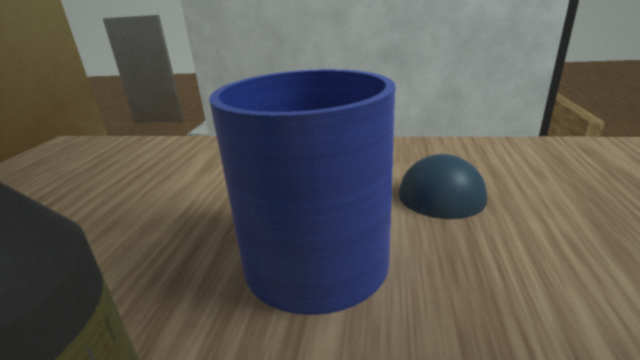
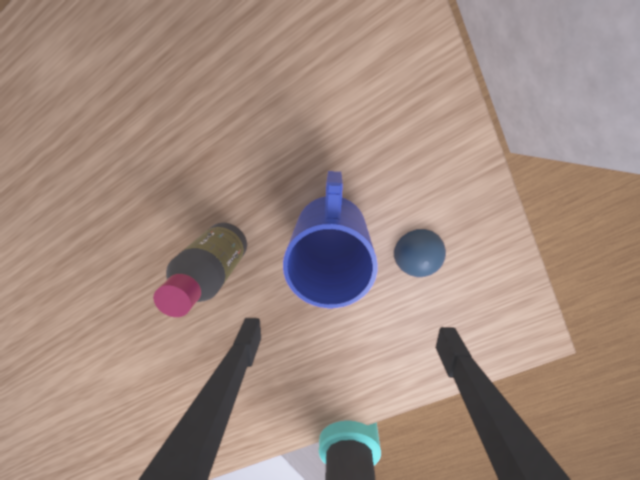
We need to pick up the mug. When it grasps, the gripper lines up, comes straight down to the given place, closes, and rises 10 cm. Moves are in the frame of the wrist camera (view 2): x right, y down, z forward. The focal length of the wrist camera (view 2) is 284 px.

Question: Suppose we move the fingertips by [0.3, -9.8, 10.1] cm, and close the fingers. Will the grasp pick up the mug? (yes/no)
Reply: yes

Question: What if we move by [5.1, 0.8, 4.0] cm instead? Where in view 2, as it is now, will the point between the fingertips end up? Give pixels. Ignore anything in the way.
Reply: [421, 325]

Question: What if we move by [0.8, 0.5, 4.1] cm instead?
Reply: [354, 319]

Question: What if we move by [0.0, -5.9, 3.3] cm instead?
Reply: [342, 218]

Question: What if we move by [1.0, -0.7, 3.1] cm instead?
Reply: [359, 304]
